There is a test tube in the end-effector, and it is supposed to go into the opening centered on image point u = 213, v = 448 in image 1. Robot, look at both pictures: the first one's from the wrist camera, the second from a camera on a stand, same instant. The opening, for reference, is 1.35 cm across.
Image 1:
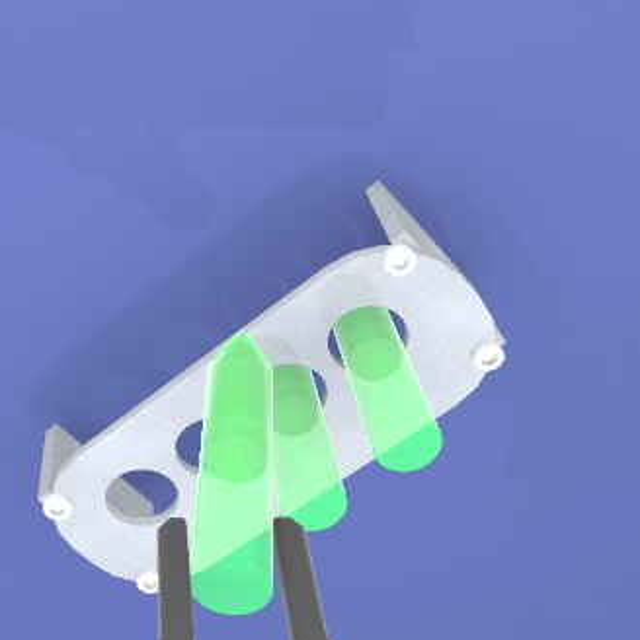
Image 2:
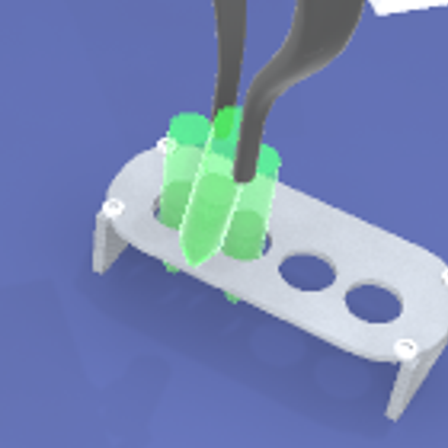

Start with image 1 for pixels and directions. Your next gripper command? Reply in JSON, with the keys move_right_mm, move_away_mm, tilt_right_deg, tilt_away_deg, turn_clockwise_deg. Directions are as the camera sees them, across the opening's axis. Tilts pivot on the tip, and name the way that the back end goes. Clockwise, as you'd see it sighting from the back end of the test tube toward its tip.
{"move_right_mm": -7.4, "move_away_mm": 26.8, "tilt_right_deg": 8, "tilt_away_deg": -3, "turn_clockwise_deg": 0}
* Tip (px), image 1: (242, 337)
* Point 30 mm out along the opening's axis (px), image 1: (227, 581)
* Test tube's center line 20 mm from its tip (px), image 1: (238, 423)
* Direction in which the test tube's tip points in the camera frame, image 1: [0.12, -0.49, 0.87]
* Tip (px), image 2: (192, 262)
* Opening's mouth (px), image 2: (307, 269)
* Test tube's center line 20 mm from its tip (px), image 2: (210, 209)
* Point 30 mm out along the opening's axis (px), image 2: (328, 178)
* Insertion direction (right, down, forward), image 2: [-0.02, 0.61, 0.79]
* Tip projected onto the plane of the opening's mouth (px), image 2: (190, 280)
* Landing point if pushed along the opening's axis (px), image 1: (238, 317)
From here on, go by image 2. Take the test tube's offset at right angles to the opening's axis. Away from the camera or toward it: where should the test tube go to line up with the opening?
Away from it
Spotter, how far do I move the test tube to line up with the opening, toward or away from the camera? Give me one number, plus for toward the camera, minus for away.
-10 mm
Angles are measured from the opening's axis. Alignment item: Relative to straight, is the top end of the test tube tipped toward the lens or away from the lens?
The top end is tipped 5° toward the lens.
